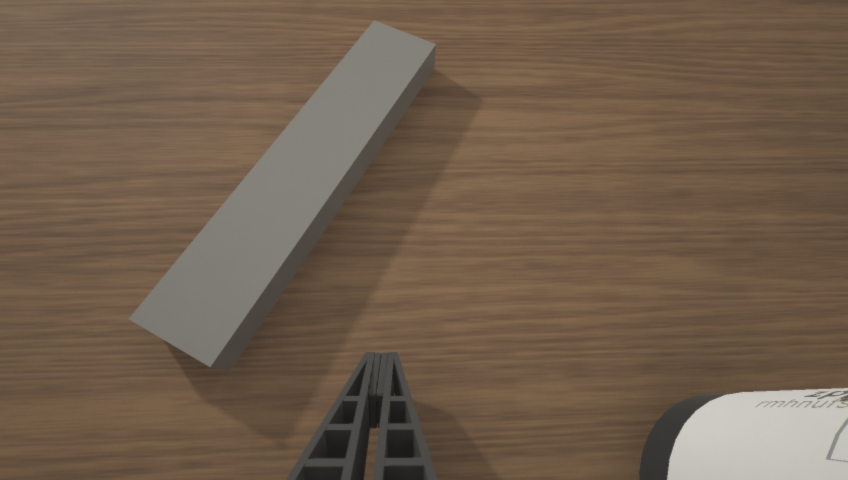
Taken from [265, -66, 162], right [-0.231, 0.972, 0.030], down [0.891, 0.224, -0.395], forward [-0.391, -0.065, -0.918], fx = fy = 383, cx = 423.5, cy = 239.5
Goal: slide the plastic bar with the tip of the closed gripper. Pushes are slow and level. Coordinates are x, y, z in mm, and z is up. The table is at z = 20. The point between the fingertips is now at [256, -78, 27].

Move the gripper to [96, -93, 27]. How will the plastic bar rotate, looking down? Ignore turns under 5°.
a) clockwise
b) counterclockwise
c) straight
c

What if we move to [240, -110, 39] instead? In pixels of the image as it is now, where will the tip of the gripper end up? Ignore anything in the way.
[298, 289]
